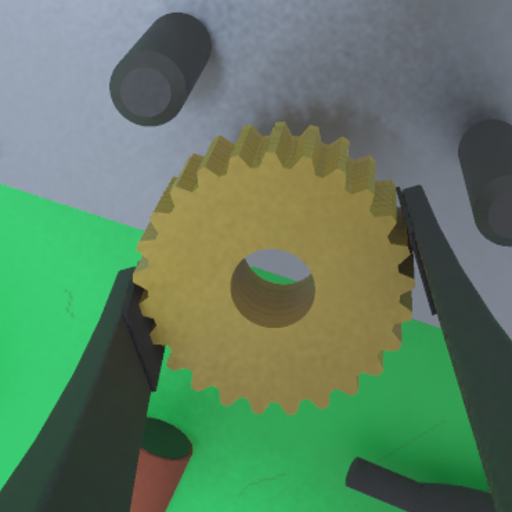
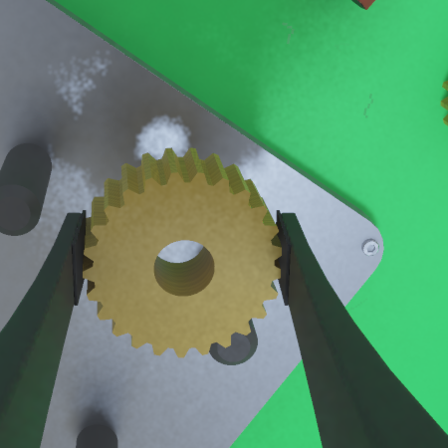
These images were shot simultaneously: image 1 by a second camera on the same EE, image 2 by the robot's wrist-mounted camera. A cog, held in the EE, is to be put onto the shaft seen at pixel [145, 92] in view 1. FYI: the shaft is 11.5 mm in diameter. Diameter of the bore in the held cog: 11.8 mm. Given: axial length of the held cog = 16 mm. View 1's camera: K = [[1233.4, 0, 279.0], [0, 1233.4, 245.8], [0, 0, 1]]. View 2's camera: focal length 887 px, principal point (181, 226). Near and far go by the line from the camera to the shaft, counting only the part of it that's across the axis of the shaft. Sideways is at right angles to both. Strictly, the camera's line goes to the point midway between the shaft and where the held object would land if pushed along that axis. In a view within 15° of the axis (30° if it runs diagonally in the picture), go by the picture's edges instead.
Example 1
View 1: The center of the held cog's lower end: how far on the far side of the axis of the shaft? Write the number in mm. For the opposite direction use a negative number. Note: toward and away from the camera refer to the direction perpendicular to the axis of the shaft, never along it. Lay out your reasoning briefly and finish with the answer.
View 1: leading end at (282, 247), shaft at (145, 92)
View 2: leading end at (177, 236), shaft at (233, 347)
Let g be the gap along the axis, d the offset away from view 1's camera, and s the offset to the right in view 1
s ≈ 27.0 mm
In view 1 it looks 7.1 mm out along the axis: 0.29 g + 0.93 d - 0.25 s = 7.1
In view 2 it looks -24.9 mm out along the axis: 0.49 g - 0.54 d - 0.68 s = -24.9
Solving: g = 2.3 mm, d = 14.2 mm
=> 14.2
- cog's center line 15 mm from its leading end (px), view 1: (273, 285)
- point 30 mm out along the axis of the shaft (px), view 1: (105, 149)
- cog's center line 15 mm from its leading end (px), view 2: (183, 265)
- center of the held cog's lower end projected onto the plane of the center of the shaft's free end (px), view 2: (177, 232)
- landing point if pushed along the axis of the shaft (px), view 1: (283, 242)
